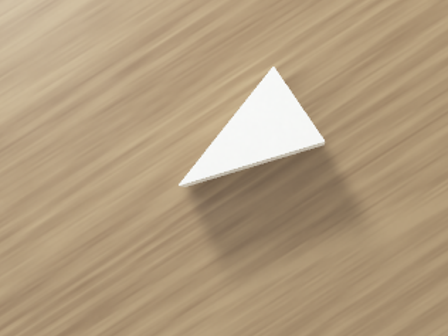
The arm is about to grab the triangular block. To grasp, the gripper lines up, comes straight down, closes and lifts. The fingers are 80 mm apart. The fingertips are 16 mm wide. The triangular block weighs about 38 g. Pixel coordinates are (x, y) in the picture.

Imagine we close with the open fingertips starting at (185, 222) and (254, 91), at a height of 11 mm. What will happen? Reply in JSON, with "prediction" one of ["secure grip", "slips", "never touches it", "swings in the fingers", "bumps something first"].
{"prediction": "bumps something first"}
